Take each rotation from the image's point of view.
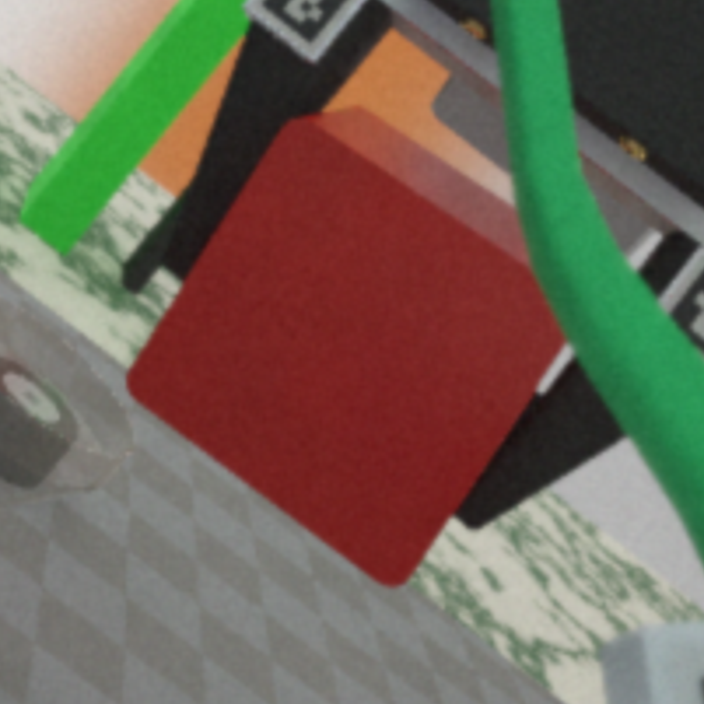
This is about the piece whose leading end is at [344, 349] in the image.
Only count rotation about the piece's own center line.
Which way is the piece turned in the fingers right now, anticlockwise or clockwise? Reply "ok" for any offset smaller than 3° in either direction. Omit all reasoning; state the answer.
anticlockwise
